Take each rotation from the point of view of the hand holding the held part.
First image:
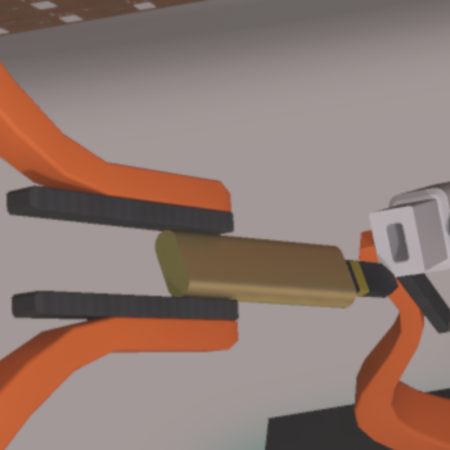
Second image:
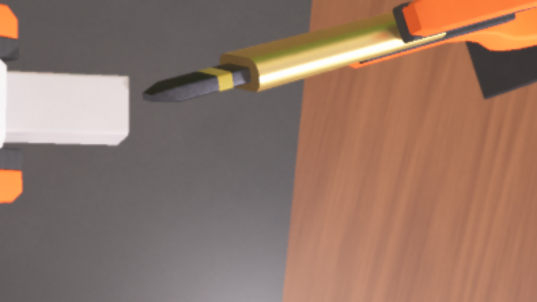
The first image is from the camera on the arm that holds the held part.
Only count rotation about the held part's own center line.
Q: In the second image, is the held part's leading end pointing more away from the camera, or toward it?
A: Toward

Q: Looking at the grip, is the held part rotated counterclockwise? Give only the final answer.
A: Yes
